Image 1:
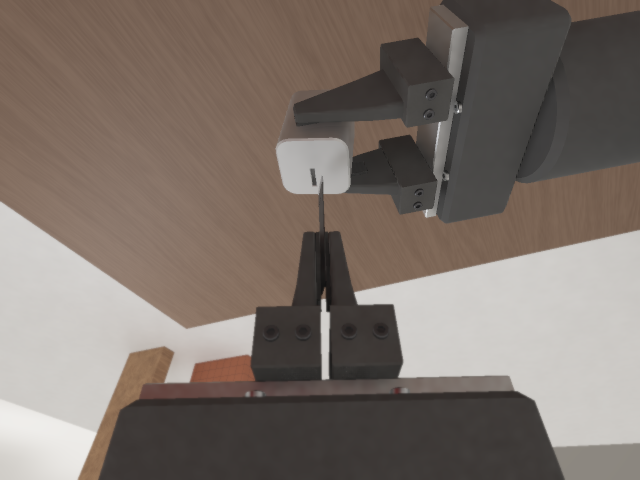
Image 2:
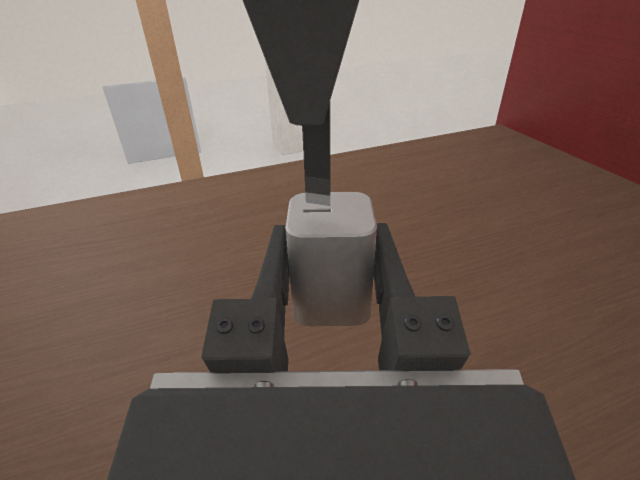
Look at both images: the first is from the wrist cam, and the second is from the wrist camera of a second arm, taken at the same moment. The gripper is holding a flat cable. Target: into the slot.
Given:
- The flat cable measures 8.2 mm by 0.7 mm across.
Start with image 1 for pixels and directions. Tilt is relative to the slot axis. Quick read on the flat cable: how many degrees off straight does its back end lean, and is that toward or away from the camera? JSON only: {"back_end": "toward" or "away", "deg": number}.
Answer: {"back_end": "toward", "deg": 1.8}
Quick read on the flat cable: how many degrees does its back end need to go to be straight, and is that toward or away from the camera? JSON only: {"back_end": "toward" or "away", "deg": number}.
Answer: {"back_end": "away", "deg": 1.8}
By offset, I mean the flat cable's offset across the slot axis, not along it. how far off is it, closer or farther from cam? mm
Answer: closer, 1.3 mm
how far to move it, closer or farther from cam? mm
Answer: farther, 1.3 mm
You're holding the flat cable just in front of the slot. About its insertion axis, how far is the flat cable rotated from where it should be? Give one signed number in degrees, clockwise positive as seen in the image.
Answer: +15.6°
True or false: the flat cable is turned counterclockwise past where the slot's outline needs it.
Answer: False
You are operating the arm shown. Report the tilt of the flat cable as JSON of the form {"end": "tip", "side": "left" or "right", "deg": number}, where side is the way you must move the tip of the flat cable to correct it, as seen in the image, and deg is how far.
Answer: {"end": "tip", "side": "right", "deg": 7.0}
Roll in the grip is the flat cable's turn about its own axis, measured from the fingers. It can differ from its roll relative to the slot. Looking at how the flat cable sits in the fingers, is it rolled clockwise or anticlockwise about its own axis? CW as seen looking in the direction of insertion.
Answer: Clockwise
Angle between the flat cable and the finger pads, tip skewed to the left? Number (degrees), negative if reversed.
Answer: 0.0
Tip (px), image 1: [320, 183]
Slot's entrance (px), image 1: [313, 177]
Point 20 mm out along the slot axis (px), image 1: [307, 210]
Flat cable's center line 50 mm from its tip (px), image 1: [323, 280]
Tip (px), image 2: [318, 203]
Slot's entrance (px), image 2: [317, 210]
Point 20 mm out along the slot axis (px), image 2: [315, 154]
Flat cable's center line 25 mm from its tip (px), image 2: [316, 131]
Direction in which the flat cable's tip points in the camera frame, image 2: [0.02, 0.76, 0.65]
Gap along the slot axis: 4.5 mm
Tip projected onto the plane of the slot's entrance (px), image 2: [318, 215]
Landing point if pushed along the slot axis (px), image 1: [321, 176]
